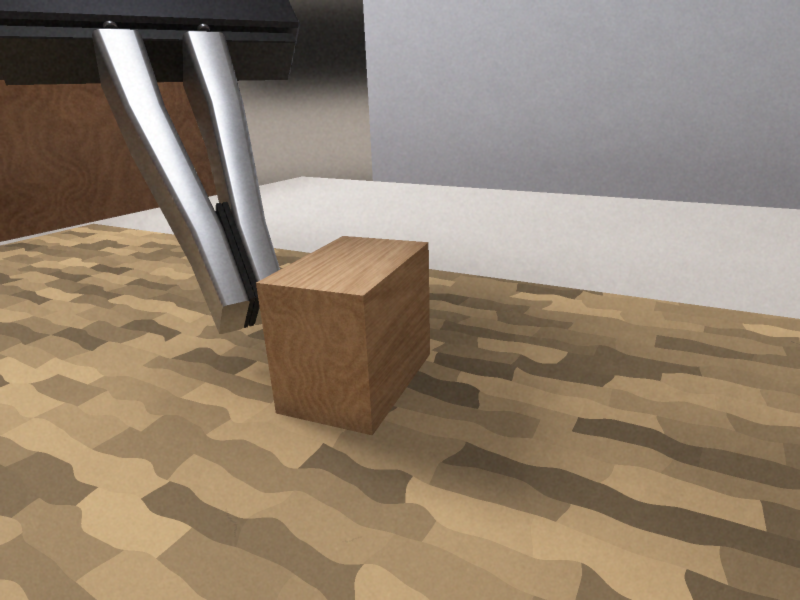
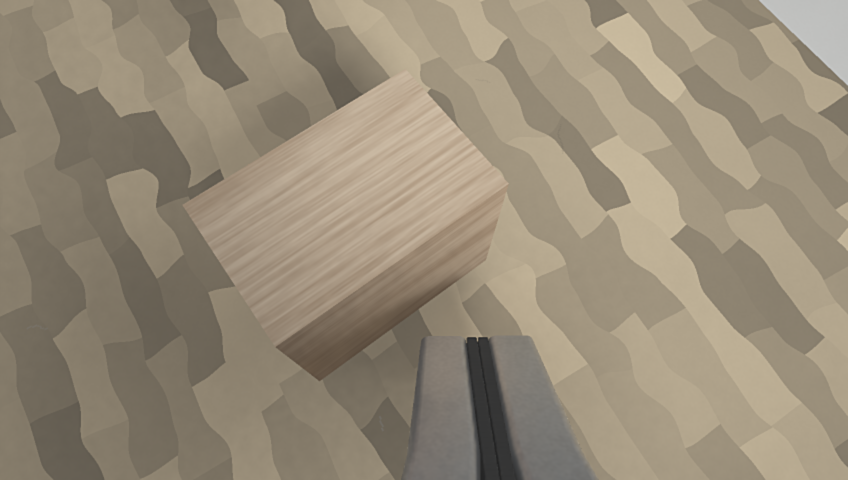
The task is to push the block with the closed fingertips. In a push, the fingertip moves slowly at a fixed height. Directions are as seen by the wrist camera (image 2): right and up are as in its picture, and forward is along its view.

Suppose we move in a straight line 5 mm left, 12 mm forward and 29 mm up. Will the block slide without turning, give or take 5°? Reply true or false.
false
